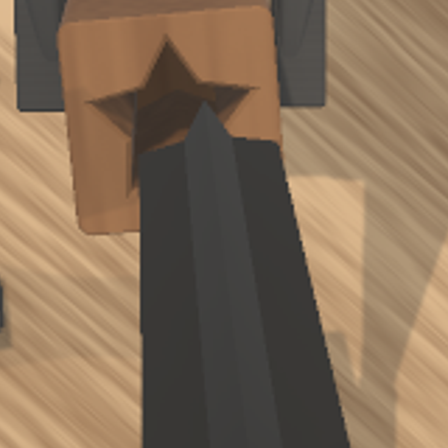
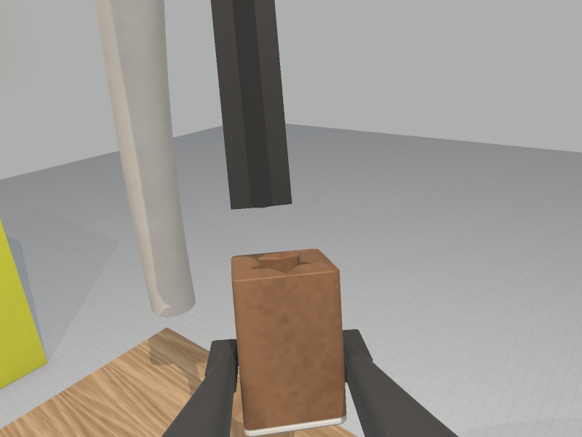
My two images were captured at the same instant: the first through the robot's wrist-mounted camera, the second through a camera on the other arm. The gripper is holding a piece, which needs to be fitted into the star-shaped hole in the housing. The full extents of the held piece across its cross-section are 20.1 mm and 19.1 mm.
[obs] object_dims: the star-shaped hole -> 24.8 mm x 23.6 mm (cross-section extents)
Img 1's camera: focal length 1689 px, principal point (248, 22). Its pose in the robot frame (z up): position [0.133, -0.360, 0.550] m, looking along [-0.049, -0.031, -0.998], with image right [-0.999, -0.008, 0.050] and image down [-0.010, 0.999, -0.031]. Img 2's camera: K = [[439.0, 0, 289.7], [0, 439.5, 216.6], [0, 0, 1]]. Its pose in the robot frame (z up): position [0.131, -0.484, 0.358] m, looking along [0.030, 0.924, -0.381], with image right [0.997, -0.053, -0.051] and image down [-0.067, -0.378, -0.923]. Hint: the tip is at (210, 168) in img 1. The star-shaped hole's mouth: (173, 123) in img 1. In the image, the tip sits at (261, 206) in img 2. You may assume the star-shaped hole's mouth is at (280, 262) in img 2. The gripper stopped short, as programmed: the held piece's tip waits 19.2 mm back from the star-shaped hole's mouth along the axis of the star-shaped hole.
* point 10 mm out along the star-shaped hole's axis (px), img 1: (174, 141)
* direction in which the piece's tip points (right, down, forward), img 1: [-0.07, -0.28, 0.96]
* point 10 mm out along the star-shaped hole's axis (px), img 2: (278, 233)
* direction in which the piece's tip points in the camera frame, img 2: [0.09, 0.99, 0.08]
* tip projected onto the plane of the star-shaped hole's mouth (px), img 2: (265, 262)
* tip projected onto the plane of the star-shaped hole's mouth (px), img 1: (207, 131)

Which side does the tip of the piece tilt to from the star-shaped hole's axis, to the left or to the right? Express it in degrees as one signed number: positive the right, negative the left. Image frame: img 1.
-1

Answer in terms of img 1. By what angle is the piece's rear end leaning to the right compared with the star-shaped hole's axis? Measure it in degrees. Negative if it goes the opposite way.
1

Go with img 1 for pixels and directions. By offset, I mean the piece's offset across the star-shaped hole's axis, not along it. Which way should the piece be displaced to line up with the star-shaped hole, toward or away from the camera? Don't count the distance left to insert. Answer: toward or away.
toward

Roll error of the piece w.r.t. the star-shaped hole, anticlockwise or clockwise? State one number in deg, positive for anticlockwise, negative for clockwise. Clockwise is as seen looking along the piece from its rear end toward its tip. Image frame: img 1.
0

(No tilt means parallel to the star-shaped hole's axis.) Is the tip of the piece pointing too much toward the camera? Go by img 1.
Yes

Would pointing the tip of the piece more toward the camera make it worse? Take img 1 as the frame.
Yes

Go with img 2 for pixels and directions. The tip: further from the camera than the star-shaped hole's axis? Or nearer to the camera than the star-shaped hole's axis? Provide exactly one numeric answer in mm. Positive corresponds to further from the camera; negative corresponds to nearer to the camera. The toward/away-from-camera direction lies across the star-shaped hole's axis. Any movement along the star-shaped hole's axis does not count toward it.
1.3

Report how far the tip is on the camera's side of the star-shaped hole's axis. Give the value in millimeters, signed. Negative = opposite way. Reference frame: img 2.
-1.3
